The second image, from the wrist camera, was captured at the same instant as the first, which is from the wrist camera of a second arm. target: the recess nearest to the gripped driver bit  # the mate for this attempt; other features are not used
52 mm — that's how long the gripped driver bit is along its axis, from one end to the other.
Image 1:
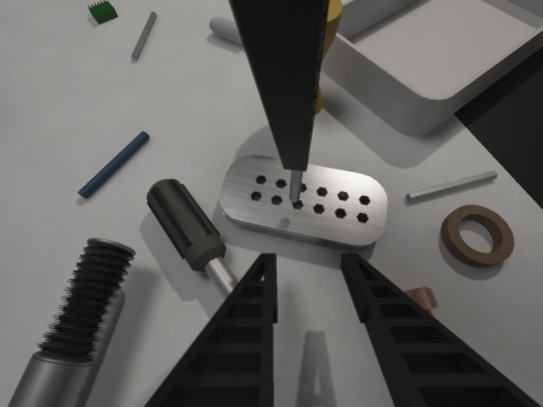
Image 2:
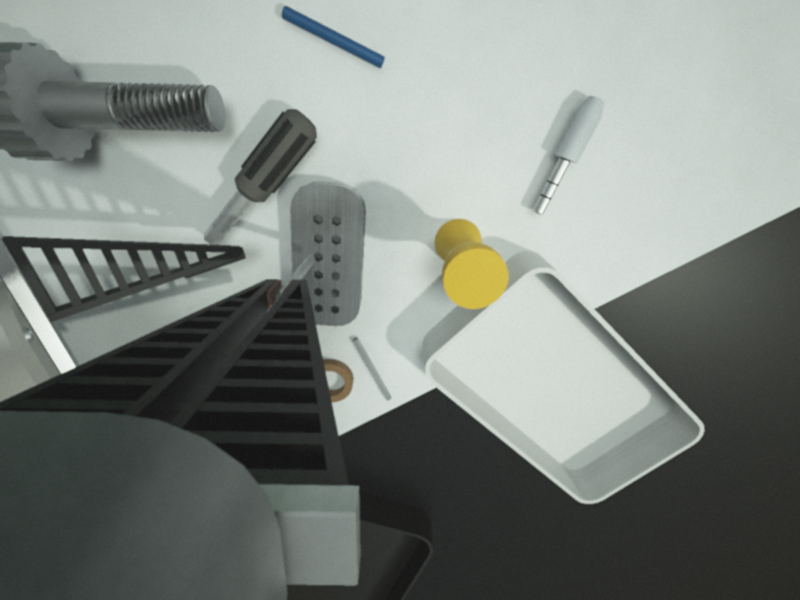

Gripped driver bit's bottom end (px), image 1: (294, 198)
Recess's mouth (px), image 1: (297, 204)
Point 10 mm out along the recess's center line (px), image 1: (298, 194)
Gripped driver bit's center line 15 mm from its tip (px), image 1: (295, 183)
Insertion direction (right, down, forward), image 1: [0.02, 0.45, 0.89]
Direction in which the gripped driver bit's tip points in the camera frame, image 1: [0.03, 0.41, 0.91]
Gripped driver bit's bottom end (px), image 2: (311, 259)
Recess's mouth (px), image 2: (318, 257)
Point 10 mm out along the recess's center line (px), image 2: (314, 263)
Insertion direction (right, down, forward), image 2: [0.00, -0.41, 0.91]
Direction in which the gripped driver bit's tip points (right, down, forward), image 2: [0.05, -0.40, 0.91]
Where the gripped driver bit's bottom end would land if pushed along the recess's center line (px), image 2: (314, 254)
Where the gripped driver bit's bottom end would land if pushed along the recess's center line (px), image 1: (293, 207)
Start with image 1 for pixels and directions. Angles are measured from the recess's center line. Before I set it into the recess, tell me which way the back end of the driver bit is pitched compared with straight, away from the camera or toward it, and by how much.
Toward the camera by 3°
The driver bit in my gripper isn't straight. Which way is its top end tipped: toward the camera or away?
Toward the camera.
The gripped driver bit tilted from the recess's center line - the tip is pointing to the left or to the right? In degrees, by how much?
0 degrees
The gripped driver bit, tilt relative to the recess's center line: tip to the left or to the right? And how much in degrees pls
0 degrees
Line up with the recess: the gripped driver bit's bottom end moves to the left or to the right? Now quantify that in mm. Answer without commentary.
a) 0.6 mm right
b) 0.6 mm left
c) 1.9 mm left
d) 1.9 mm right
d
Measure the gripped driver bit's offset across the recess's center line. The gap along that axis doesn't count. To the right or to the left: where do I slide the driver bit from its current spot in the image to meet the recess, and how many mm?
To the right, 1.9 mm
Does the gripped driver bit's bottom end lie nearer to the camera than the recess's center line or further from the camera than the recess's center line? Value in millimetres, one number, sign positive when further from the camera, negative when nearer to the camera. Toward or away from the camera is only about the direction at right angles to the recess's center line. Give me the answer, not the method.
-1.8
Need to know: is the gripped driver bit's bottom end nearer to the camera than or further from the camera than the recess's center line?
Nearer
